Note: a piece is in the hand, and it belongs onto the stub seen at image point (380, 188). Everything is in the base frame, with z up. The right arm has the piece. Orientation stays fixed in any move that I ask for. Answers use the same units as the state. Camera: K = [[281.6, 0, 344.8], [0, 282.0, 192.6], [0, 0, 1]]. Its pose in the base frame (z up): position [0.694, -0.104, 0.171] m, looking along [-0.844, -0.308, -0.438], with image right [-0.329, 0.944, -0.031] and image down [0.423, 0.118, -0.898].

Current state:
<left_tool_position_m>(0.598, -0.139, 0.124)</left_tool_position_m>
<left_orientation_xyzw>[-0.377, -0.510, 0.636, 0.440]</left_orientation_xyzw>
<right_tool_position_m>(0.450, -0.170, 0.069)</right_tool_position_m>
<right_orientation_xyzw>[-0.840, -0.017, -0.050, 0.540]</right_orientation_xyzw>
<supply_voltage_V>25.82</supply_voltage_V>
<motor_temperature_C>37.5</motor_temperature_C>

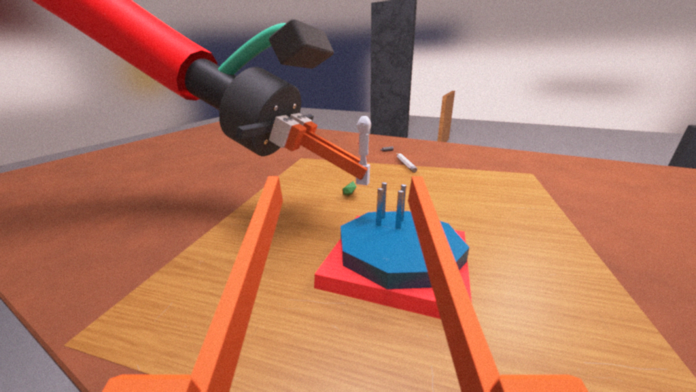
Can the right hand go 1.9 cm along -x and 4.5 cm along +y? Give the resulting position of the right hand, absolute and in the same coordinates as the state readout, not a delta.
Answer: (0.431, -0.125, 0.069)
